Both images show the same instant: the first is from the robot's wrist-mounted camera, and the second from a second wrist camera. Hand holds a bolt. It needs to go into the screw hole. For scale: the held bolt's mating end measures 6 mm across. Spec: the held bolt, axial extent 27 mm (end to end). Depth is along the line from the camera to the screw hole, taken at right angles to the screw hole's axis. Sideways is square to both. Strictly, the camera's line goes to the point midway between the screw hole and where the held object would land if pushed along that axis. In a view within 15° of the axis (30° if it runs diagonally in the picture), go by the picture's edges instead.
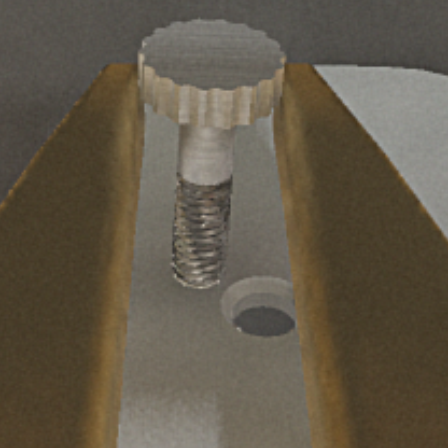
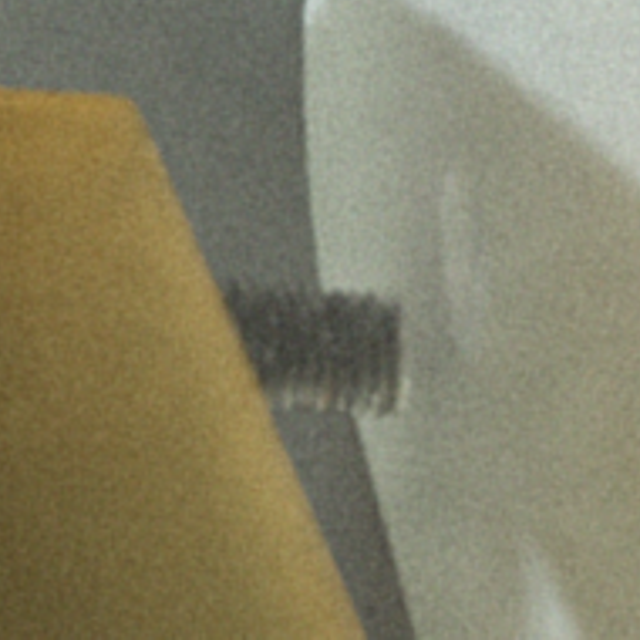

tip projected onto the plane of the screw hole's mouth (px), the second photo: (445, 359)

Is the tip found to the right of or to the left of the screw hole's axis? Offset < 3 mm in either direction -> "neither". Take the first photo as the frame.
left
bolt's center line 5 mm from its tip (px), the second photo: (305, 347)
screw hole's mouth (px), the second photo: (463, 249)
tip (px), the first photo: (198, 271)

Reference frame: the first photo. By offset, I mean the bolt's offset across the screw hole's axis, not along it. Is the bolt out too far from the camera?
Yes

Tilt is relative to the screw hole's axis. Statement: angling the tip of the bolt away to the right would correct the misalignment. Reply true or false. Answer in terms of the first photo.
true
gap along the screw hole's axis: 2.5 mm
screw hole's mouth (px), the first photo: (264, 305)
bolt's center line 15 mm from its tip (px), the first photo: (205, 156)
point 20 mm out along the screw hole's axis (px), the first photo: (269, 146)
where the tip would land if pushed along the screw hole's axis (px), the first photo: (198, 290)
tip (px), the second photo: (398, 356)

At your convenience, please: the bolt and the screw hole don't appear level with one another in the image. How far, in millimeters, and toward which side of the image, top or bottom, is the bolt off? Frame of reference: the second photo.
Toward the bottom, 5.2 mm

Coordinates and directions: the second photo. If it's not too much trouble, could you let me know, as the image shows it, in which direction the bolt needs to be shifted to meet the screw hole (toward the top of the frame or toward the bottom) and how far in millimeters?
Toward the top of the frame, 5.2 mm
